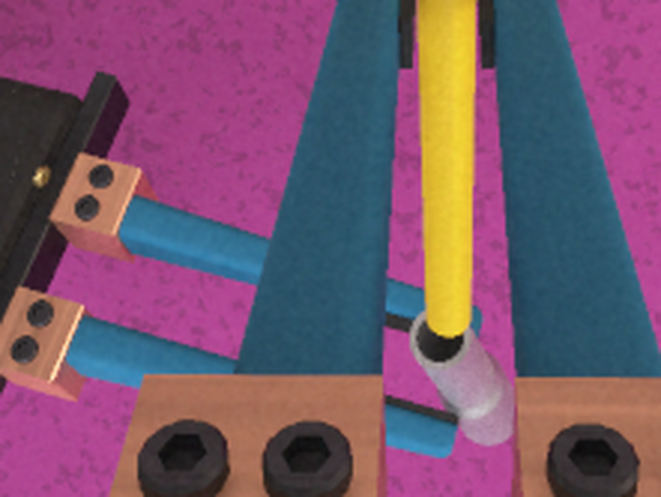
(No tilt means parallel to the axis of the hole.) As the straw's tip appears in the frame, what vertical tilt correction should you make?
Tip tilted up
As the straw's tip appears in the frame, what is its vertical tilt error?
Tip tilted down
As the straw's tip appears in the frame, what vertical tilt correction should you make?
Tip tilted up
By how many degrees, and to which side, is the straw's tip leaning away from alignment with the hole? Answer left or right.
10 degrees, left
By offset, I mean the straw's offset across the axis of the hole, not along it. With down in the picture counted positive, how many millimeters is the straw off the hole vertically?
1.6 mm
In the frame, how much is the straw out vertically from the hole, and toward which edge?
1.6 mm, toward the bottom edge
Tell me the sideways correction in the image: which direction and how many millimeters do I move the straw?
Left, 5.1 mm
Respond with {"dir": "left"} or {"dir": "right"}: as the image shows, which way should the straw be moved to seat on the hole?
{"dir": "left"}
